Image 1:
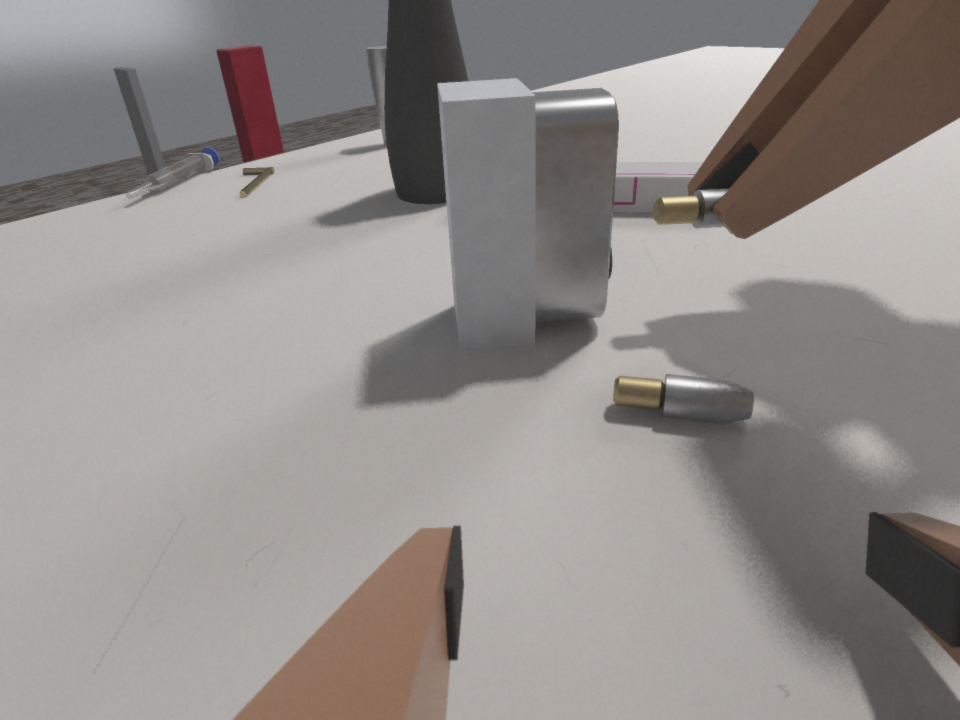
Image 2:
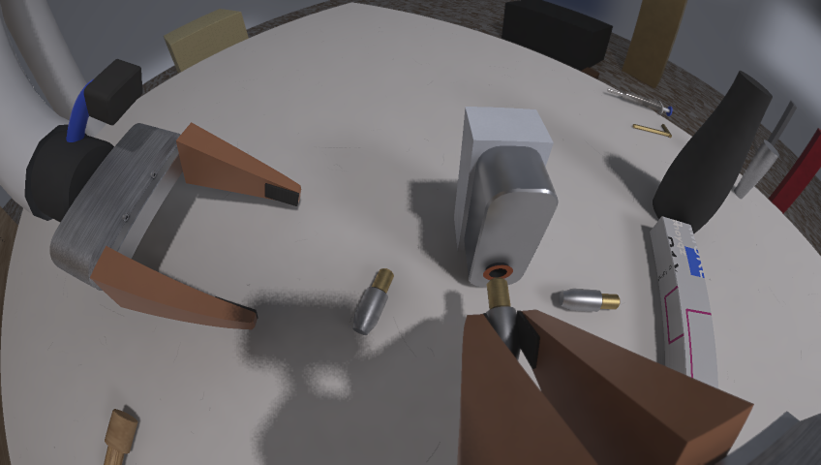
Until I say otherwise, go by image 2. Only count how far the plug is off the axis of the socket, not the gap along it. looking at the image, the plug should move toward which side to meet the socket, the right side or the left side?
the right side

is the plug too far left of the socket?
yes

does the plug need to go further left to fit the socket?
no

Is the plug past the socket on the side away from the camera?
No

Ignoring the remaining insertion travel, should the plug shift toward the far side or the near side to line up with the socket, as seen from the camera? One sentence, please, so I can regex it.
It should shift toward the far side.
